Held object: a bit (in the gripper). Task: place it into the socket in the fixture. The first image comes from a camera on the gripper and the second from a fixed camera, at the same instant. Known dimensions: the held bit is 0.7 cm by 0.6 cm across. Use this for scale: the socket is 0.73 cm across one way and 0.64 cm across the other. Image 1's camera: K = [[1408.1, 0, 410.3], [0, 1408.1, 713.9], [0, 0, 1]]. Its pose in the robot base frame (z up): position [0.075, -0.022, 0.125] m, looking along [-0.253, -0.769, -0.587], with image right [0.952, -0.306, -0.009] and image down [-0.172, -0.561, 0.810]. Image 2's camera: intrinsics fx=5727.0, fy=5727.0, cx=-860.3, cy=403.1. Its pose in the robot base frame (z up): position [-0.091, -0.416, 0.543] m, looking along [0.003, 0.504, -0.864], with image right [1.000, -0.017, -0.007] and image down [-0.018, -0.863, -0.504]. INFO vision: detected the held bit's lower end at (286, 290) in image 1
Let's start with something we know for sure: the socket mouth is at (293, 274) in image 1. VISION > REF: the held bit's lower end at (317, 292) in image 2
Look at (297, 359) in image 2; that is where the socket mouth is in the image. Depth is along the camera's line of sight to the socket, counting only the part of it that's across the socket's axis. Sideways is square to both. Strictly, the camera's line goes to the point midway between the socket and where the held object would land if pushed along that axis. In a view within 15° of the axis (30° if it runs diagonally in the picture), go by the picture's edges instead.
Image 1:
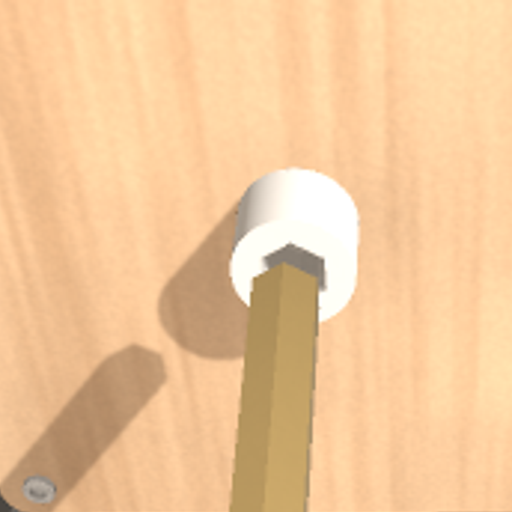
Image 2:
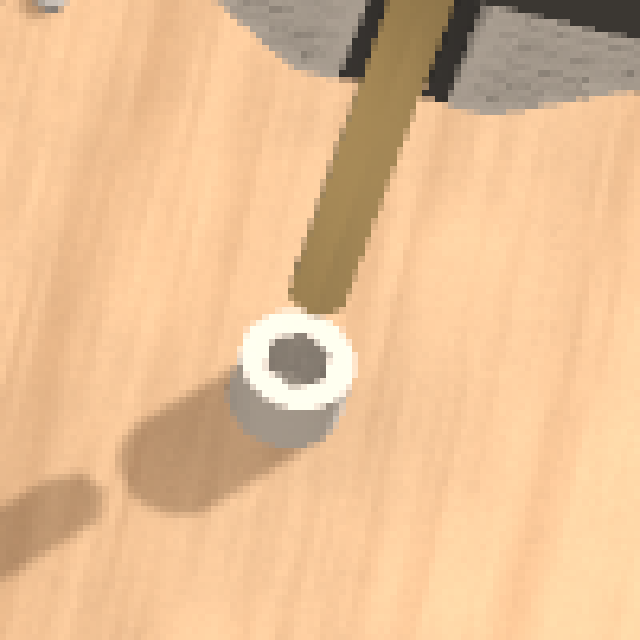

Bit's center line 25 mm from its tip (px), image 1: (271, 486)
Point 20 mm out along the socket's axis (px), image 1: (280, 412)
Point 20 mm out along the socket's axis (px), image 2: (329, 263)
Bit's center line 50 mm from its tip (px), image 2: (405, 43)
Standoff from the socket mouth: 7.8 mm
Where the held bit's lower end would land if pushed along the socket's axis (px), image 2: (305, 329)
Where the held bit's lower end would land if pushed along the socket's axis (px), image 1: (291, 239)

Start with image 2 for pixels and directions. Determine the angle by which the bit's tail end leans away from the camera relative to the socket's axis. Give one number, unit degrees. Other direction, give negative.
-1

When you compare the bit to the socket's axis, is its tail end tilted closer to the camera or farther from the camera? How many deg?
Closer, 1 degree

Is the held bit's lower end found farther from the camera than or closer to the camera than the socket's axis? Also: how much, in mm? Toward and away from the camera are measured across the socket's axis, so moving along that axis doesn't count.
Farther, 4.0 mm

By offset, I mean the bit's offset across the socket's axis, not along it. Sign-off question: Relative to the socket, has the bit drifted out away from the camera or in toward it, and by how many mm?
Out away from the camera, 4.0 mm

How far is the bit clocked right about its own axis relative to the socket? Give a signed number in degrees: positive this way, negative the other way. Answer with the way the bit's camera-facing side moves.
-1
